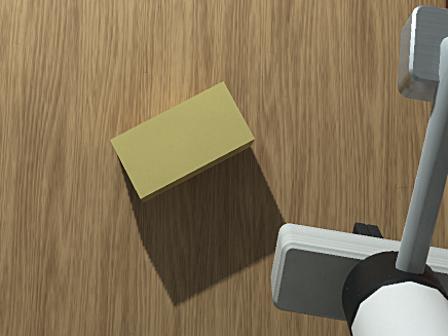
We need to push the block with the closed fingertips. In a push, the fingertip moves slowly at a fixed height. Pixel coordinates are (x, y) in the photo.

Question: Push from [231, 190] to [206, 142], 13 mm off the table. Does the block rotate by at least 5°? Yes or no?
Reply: Yes

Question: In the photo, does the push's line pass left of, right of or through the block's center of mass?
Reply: Right of it

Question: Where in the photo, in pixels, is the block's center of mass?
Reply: [182, 143]

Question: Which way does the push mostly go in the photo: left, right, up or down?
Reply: up
